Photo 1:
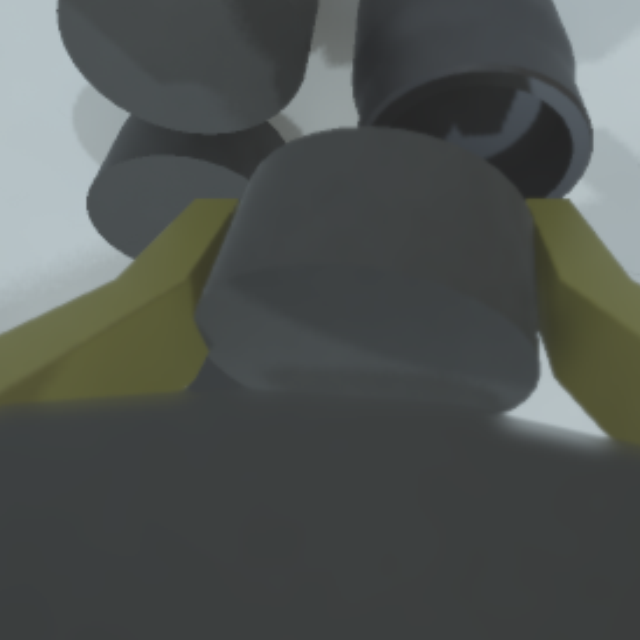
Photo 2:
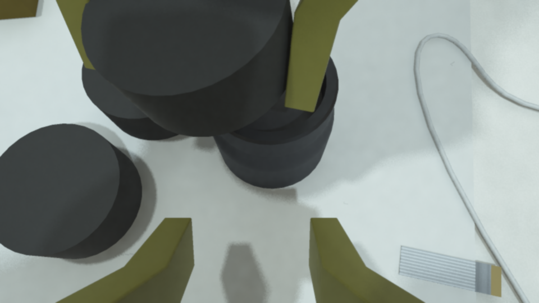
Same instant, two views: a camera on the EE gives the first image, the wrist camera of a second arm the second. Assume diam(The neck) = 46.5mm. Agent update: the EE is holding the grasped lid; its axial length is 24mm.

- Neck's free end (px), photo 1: (475, 161)
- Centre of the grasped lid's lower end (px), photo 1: (388, 227)
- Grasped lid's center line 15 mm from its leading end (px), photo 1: (374, 303)
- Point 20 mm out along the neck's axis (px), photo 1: (488, 247)
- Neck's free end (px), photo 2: (270, 79)
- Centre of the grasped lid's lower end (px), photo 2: (212, 58)
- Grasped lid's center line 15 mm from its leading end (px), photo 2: (194, 25)
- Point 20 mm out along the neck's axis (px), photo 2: (268, 42)
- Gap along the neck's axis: 12.3 mm
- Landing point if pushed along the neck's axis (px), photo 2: (218, 79)
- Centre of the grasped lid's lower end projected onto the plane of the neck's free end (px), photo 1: (388, 177)

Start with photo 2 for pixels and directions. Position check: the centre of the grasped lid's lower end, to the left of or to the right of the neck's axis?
Left

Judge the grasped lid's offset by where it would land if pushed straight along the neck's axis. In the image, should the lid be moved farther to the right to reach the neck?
Yes

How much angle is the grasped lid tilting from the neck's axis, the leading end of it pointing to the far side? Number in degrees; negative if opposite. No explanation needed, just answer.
-1

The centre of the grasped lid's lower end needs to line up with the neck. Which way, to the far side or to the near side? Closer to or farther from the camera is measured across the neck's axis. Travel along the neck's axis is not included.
Near side

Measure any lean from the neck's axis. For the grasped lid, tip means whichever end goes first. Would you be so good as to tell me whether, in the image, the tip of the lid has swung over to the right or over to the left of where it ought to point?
It has swung 8° over to the right.

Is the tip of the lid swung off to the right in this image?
Yes.
